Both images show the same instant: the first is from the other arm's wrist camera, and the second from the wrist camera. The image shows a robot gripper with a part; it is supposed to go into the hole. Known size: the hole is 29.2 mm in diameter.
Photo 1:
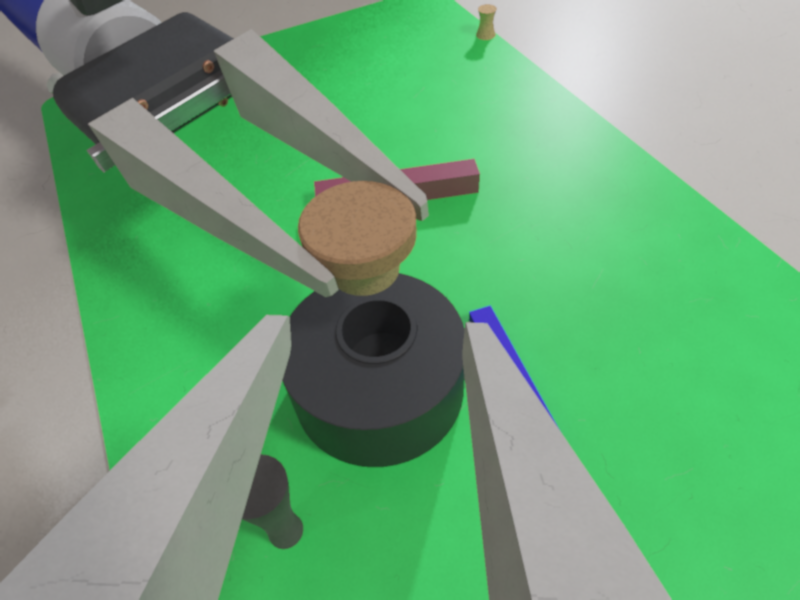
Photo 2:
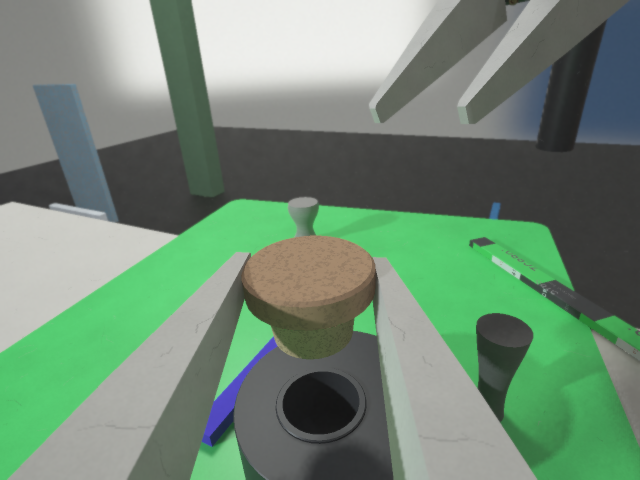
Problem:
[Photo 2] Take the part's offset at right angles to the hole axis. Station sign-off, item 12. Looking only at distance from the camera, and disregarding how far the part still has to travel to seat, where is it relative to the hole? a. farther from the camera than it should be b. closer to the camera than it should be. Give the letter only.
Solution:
b

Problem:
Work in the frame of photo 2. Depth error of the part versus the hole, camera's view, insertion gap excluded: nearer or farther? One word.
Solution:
nearer
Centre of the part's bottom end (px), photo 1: (364, 268)
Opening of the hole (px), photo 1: (376, 327)
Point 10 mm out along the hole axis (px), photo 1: (374, 313)
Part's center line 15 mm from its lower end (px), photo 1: (359, 240)
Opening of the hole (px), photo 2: (320, 400)
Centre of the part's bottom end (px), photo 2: (313, 330)
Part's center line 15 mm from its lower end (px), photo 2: (310, 293)
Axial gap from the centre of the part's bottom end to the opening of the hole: 35.2 mm
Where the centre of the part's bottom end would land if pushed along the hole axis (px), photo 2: (319, 405)
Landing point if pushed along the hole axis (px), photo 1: (373, 323)
